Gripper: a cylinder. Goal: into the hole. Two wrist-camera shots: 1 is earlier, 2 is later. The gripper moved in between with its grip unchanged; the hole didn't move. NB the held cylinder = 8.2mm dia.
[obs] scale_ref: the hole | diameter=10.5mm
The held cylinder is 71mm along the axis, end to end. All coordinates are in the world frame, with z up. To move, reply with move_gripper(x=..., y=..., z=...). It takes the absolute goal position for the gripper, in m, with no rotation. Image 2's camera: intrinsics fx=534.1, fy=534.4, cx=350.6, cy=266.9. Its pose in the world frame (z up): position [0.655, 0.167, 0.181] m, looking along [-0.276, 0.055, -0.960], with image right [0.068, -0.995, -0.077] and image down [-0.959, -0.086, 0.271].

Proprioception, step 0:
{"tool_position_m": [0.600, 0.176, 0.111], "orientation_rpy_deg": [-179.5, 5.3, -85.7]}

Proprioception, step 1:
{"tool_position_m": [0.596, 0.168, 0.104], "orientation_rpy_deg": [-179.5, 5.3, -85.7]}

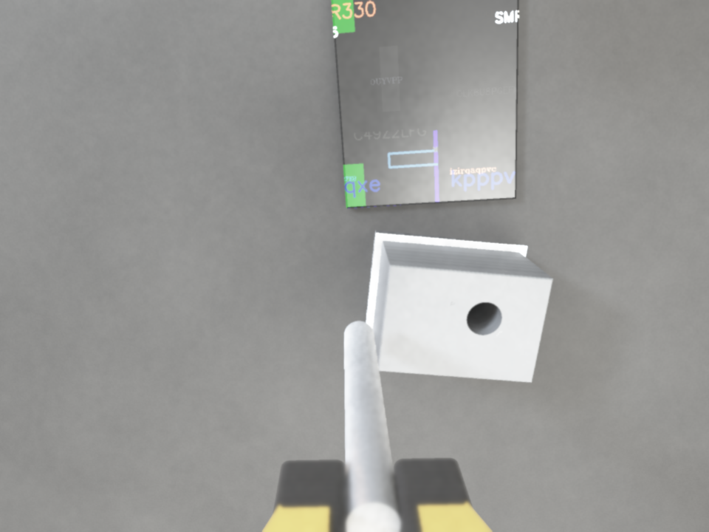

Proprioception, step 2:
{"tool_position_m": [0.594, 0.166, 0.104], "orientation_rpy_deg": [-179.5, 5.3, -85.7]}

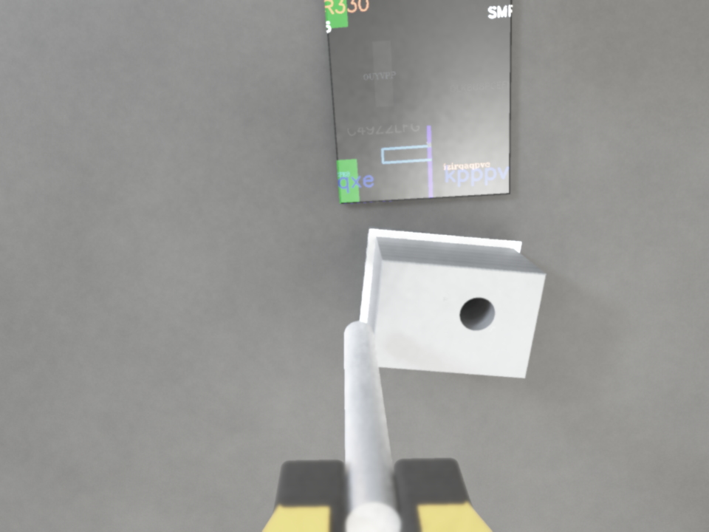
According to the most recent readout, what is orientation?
[-179.5, 5.3, -85.7]

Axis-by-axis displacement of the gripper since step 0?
[-0.006, -0.010, -0.007]
